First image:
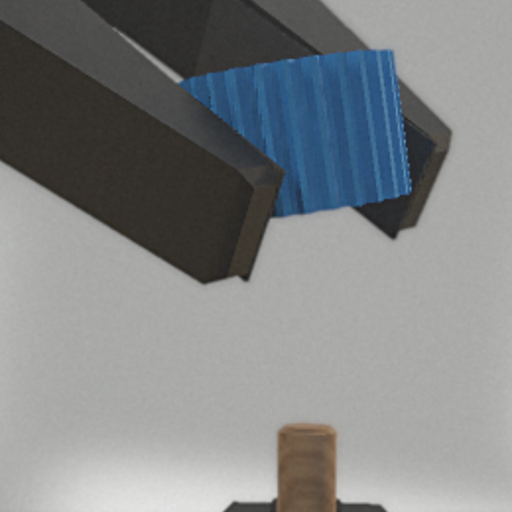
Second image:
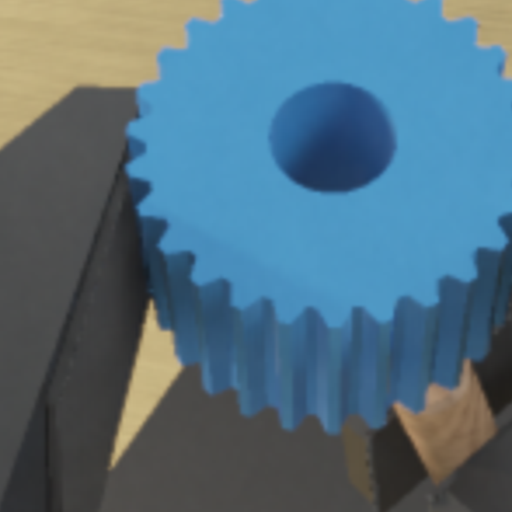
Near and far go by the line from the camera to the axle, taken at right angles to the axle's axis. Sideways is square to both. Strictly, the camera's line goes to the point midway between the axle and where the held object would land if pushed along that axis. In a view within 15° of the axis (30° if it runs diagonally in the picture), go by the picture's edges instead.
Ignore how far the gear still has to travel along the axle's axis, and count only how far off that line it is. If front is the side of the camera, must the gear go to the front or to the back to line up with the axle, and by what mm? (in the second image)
To the back, 1 mm.

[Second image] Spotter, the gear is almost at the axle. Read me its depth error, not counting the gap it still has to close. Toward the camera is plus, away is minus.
+1 mm

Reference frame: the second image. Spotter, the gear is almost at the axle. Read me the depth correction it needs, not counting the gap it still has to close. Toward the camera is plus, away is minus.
-1 mm

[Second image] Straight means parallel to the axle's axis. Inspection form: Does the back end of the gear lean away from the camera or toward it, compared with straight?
The back end leans 6° toward the camera.

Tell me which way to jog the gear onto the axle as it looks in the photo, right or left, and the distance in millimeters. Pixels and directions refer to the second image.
Right, 2 millimeters

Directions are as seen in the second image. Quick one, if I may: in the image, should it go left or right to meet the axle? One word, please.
right

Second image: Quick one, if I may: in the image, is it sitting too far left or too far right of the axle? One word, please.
left

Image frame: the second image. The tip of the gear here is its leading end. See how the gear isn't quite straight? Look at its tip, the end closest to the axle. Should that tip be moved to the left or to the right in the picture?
Right

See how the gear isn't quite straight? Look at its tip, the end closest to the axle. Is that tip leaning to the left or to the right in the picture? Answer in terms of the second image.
Left

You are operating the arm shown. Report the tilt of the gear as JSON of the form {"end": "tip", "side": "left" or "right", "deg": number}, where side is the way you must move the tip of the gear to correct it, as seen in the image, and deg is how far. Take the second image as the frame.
{"end": "tip", "side": "right", "deg": 12}
